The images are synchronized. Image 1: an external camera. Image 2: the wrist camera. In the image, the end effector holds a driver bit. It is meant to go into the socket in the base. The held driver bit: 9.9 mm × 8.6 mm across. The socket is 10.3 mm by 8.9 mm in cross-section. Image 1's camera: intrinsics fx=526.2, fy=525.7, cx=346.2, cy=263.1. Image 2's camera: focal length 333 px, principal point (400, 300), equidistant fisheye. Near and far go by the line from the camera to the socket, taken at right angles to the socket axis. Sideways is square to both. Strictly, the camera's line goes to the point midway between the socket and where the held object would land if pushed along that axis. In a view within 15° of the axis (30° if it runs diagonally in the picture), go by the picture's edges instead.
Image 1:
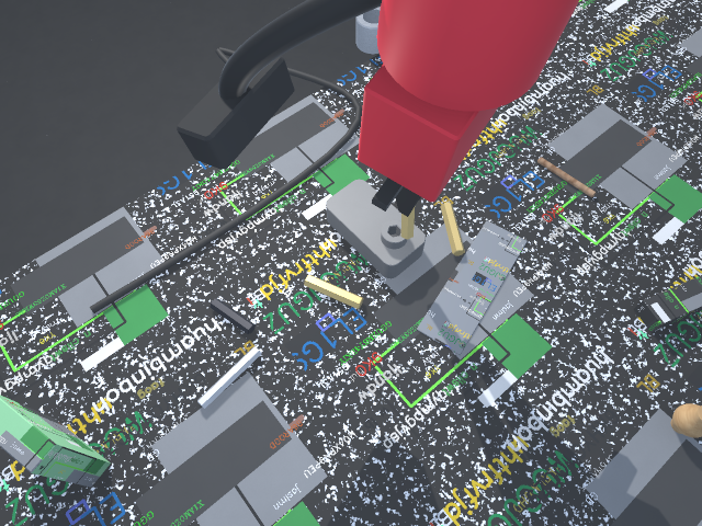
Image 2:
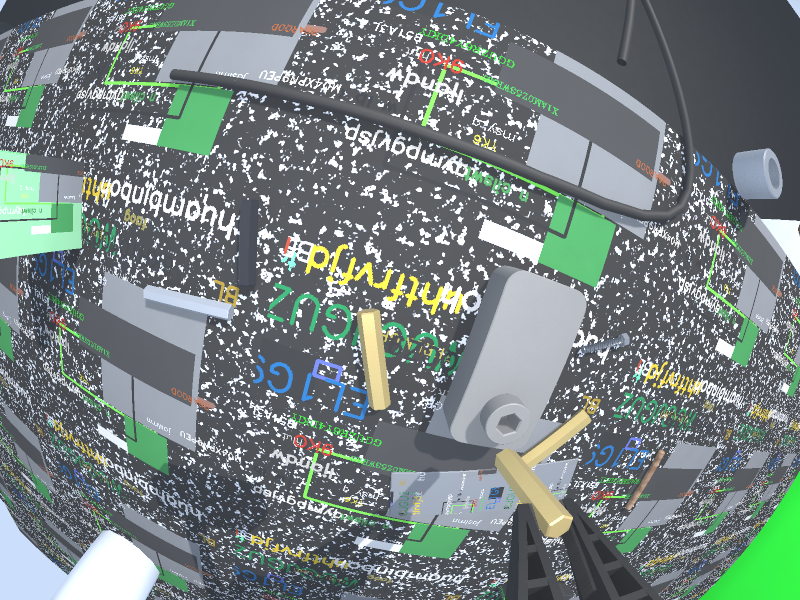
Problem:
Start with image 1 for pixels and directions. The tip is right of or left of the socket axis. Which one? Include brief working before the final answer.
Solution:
Tip at (407, 234), socket at (394, 231)
Gap along the axis ≈ 7.6 mm
Pushed straight in, it lands at (406, 240)
Its miss has a component of 12.6 px right
Scale that way ≈ 1.38 px/mm
Offset = 12.6 / 1.38 = 9.1 mm
=> Right
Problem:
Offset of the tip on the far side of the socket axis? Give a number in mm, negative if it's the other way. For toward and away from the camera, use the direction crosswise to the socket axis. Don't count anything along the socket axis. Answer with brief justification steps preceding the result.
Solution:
Image 1: tip at (407, 234), socket at (394, 231)
Image 2: tip at (504, 457), socket at (508, 425)
Let g be the gap along the axis, d the offset away from image 1's camera, and s the offset to the right in image 1
s ≈ 9.1 mm
In image 1 it looks -1.6 mm out along the axis: 0.53 g + 0.84 d - 0.02 s = -1.6
In image 2 it looks -8.0 mm across the axis (right is positive): 0.98 d - 0.19 s = -8.0
Solving: g = 7.5 mm, d = -6.4 mm
=> -6.4
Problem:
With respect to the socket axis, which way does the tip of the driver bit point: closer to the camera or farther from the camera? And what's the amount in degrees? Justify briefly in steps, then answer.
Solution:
If it were straight, the driver bit would be seen about 32° from end-on
It's seen about 39° from end-on
Its back end leans 39 - 32 = 7° farther from the camera, so its tip points closer to the camera
=> 7° closer
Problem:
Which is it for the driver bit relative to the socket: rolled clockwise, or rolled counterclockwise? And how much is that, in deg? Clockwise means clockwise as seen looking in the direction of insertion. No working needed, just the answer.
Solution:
16° counterclockwise
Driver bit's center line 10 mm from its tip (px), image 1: (407, 225)
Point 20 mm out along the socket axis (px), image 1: (396, 215)
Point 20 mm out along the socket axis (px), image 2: (525, 453)
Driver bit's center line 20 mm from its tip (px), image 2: (525, 484)
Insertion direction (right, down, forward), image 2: [-0.03, -0.19, 0.98]
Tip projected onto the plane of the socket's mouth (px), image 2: (499, 447)
